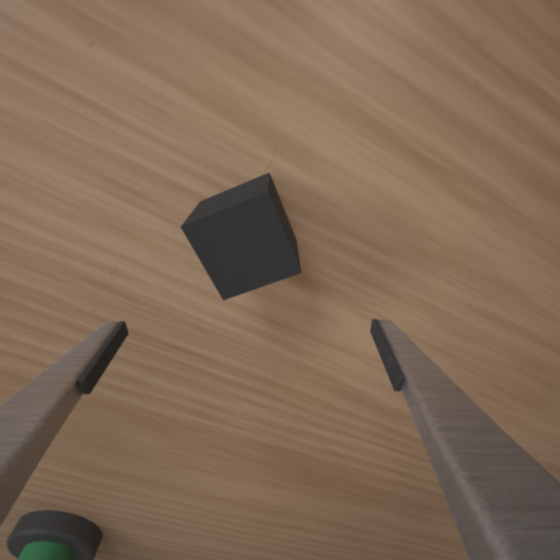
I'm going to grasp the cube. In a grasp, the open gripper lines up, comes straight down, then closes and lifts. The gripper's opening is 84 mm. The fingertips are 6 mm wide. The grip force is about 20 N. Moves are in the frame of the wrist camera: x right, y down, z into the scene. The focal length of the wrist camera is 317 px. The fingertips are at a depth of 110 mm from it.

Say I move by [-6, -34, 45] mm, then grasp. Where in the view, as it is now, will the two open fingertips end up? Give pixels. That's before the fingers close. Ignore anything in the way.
[159, 242] and [332, 241]

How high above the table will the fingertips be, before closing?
31 mm

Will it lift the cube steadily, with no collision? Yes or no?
Yes
